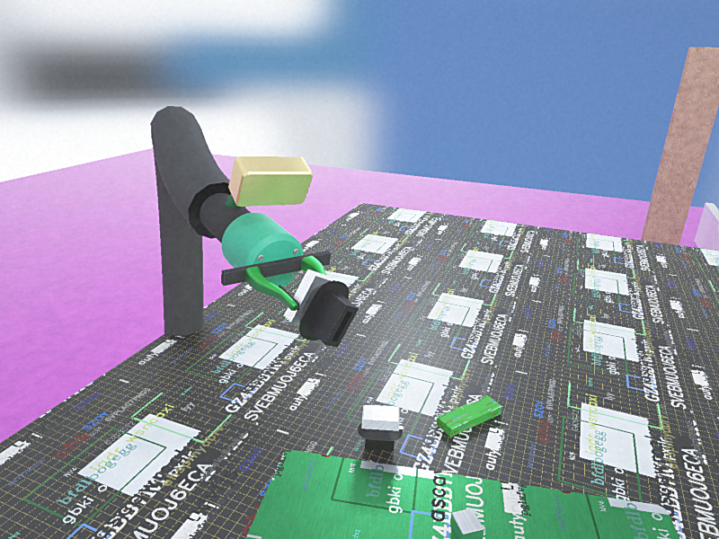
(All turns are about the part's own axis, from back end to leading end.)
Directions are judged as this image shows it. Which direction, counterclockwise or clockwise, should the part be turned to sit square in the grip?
counterclockwise

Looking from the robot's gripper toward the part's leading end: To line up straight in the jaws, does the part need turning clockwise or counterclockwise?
clockwise

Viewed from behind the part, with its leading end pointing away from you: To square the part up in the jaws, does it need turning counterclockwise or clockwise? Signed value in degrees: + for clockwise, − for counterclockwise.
27

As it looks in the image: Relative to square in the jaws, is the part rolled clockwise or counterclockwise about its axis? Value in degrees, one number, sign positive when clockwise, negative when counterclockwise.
27
